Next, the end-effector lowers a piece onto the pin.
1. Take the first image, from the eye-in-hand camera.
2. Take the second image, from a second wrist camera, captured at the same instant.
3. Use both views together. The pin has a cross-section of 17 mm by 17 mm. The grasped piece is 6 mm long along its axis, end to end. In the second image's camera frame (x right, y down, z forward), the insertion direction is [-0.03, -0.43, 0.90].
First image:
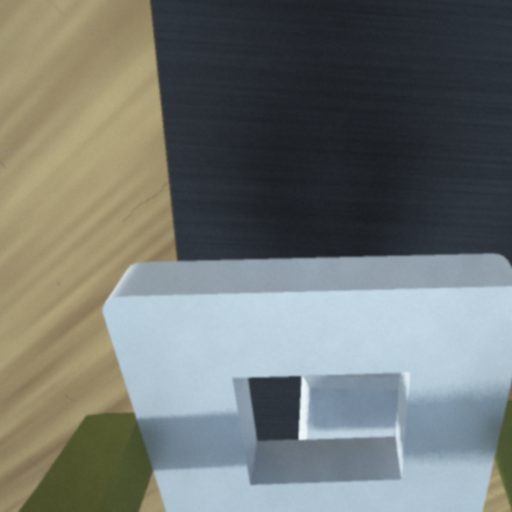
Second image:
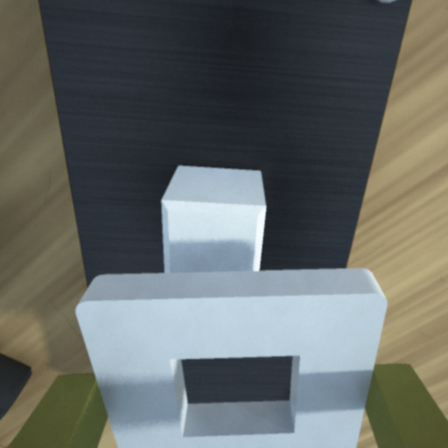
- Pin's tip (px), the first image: (352,420)
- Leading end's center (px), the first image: (324,390)
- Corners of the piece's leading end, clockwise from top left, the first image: (123,261), (511,251), (467,482), (187,493)
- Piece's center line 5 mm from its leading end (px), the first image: (324,427)
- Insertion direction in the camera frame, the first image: [-0.03, -0.44, 0.90]
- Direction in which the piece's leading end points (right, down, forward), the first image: [-0.03, -0.44, 0.90]
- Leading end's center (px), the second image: (237,367)
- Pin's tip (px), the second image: (212,250)
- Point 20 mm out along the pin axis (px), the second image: (198,348)
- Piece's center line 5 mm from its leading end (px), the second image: (237,395)
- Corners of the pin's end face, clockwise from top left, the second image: (167,210), (258,215), (251,286), (170,282)
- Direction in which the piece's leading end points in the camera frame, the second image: [-0.03, -0.43, 0.90]
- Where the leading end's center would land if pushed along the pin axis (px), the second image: (237,327)
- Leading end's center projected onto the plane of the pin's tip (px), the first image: (325,338)
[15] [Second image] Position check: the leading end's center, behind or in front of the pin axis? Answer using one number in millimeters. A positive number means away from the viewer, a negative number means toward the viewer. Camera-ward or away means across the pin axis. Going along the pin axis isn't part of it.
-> +17.6
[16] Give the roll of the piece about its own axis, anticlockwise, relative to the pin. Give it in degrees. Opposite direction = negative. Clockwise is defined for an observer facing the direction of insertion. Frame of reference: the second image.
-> +5
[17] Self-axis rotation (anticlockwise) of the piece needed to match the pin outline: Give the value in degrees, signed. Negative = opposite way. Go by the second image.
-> -5
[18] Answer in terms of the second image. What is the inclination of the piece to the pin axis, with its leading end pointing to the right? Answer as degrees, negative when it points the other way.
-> 0
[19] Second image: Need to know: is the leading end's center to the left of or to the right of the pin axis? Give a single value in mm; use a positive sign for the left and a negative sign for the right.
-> -5.5
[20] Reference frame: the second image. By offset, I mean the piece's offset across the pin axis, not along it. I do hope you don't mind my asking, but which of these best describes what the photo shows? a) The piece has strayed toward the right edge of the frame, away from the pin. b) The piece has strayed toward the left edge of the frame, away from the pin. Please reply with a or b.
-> a
